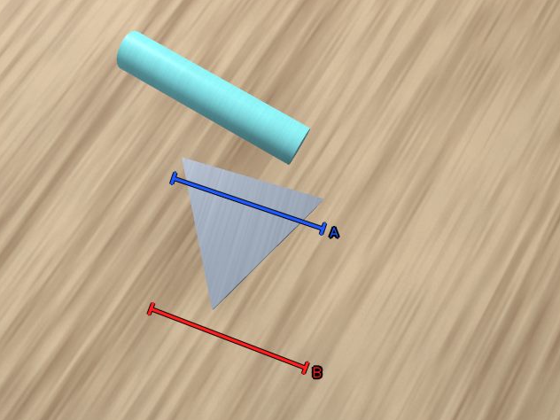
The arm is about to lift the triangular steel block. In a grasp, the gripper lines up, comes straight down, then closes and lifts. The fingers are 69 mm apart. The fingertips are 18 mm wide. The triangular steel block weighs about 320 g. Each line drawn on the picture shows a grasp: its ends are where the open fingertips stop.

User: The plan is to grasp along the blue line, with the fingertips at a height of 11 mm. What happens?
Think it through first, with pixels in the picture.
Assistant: Open fingertips: [173, 178] and [322, 228]
Way in: clear.
The fingers overlap it by 14 mm from their tips.
Width at the pads: 59 mm
Once gripped, the pads press on it head-on.
Weight: about 320 g
Center of mass: [238, 225], 14 mm horizontally from the middle of where it's gripped
The pads can hold that.
Answer: It's held firmly, and lifts cleanly.
